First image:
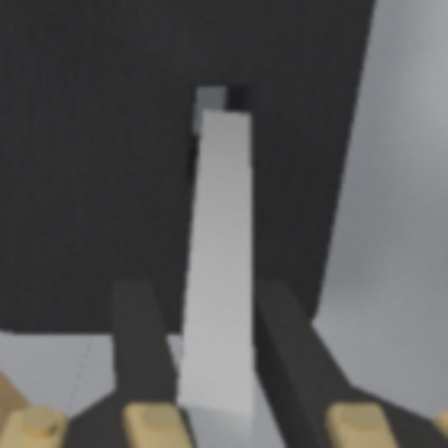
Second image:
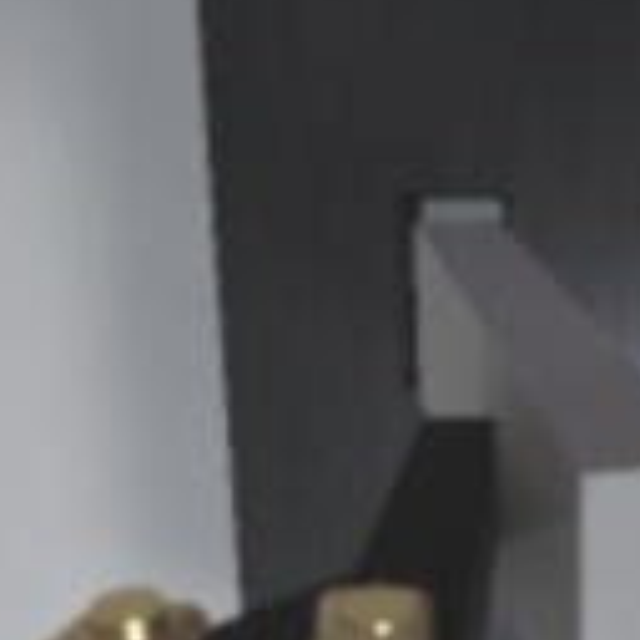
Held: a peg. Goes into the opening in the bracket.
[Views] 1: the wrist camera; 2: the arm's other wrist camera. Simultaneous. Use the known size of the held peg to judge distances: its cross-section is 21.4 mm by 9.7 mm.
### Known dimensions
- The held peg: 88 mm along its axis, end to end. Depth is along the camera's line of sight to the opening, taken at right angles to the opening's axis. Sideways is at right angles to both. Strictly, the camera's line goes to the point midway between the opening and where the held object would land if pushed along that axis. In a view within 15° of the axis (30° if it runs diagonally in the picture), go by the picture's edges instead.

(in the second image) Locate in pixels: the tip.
(458, 309)
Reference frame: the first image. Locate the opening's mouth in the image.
(219, 136)
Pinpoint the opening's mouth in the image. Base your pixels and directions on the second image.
(453, 296)
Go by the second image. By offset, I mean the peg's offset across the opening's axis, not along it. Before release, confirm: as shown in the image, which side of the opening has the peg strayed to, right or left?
Right
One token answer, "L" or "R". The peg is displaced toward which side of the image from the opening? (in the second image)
R
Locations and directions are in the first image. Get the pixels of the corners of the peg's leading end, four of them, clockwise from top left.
(203, 109), (250, 114), (239, 200), (195, 194)
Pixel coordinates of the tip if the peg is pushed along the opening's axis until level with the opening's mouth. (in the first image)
(214, 137)
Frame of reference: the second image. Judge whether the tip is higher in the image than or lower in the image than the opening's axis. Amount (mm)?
higher, 0.3 mm
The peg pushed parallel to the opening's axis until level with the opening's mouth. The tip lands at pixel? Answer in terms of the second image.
(463, 293)
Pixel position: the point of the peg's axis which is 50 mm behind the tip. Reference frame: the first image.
(215, 296)
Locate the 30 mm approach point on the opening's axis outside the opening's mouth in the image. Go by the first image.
(251, 209)
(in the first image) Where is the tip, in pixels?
(221, 155)
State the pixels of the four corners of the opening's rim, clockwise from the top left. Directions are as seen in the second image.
(402, 200), (500, 201), (502, 387), (408, 386)
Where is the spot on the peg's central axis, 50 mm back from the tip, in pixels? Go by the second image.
(539, 440)
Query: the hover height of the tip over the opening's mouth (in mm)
8.2 mm
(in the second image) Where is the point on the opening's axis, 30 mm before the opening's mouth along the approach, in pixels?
(428, 359)
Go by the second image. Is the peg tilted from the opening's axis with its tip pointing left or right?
left
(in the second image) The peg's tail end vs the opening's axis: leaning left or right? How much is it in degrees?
right, 13°
